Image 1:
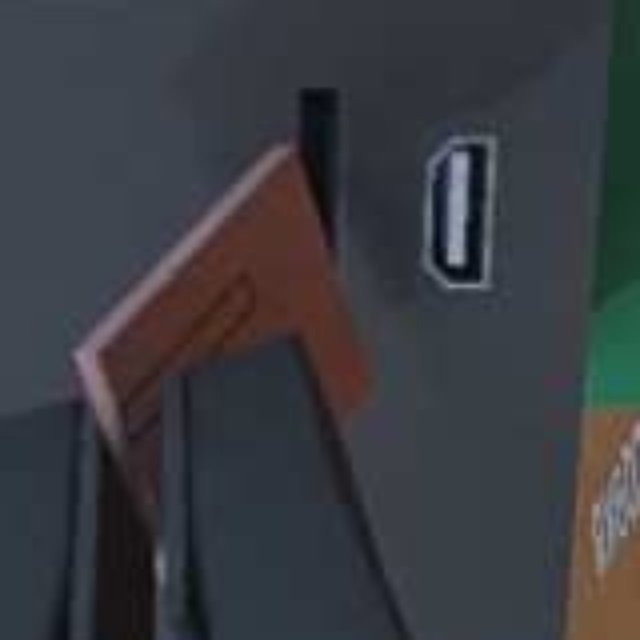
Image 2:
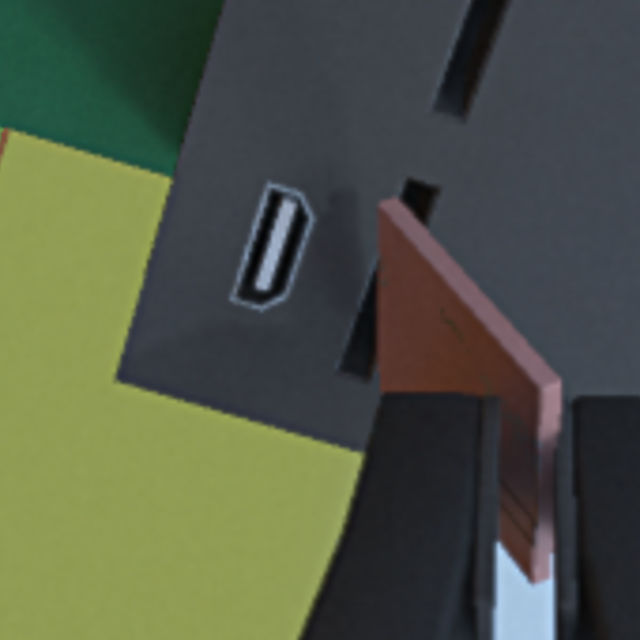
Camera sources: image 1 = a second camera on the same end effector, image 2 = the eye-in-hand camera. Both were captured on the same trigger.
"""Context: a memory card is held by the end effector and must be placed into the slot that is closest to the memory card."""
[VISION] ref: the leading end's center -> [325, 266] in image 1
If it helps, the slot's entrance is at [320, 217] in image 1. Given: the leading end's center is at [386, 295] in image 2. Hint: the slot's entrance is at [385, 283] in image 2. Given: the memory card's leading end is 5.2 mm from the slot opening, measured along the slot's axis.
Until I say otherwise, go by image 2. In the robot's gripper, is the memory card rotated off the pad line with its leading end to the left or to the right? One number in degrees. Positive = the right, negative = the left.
-30.5
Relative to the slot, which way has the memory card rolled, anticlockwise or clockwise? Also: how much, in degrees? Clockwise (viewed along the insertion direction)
18.4° anticlockwise
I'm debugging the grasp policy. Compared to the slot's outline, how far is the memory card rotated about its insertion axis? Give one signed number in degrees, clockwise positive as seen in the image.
-18.4°
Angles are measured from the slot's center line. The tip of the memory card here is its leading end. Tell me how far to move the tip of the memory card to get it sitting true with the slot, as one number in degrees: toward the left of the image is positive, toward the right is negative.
-31.2°
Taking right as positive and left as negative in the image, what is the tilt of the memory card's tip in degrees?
-31.2°
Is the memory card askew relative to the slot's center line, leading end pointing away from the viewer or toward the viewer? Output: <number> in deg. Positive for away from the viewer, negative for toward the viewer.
-1.5
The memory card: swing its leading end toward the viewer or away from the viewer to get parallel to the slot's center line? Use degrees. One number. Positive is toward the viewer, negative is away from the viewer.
-1.5
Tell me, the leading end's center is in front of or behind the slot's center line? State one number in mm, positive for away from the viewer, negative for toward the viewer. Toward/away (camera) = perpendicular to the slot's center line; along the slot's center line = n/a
-1.9
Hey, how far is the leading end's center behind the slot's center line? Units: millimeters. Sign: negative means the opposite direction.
-1.9
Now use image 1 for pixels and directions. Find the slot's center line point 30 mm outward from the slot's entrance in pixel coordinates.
[348, 416]
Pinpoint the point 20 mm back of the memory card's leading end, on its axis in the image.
[212, 398]
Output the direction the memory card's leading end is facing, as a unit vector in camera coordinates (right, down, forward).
[0.51, -0.46, 0.73]
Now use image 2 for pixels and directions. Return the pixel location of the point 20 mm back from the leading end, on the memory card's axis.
[482, 410]
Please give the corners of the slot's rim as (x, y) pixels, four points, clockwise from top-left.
[406, 180], [436, 189], [366, 381], [337, 372]
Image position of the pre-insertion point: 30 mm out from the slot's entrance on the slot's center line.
[363, 456]
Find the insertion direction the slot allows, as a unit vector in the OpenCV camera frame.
[0.09, -0.47, 0.88]
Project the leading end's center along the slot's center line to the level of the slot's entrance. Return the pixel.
[390, 268]
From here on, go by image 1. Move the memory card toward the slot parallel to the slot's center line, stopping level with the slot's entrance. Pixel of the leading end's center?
[321, 235]
